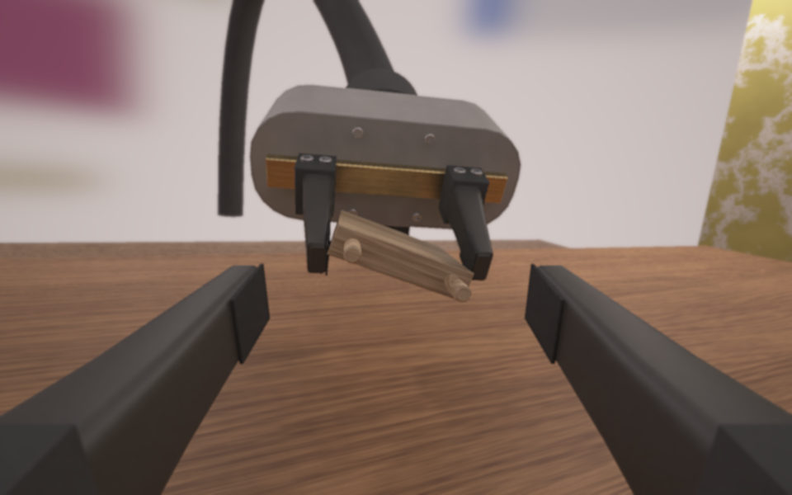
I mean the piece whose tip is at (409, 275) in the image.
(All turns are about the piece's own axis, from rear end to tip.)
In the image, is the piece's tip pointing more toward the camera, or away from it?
Toward

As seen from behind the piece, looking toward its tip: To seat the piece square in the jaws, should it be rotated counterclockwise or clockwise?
Clockwise

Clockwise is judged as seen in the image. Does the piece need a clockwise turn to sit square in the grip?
No
